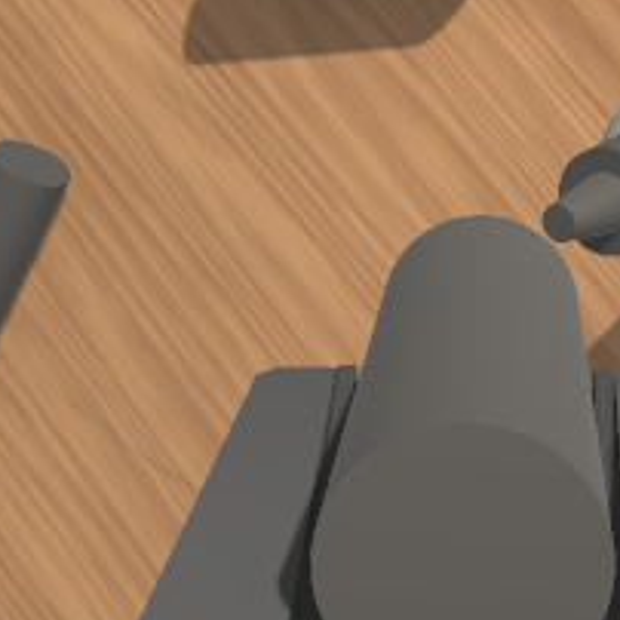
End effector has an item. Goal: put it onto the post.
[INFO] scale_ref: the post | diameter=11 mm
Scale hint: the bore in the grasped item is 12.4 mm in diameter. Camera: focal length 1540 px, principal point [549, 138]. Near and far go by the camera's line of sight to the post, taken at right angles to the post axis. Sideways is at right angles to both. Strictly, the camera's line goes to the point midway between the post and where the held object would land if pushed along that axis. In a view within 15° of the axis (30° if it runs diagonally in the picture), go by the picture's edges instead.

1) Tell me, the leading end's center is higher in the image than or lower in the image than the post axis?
Lower
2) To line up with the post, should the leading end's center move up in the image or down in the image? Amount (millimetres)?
Up, 4 mm
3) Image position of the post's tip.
[558, 223]
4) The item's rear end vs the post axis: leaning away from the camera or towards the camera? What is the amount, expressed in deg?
Towards, 30.1°
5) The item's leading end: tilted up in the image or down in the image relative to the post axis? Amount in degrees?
Up, 14.0°
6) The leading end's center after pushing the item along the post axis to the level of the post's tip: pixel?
[561, 269]
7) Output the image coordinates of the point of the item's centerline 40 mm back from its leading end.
[465, 533]
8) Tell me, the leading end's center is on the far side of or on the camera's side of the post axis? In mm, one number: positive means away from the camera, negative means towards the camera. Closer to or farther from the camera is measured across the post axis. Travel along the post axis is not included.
2
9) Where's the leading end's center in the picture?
[481, 309]
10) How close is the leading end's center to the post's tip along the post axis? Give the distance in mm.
12 mm
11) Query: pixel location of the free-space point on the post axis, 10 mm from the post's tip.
[492, 252]
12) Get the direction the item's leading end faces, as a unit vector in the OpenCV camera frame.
[-0.02, -0.18, 0.98]
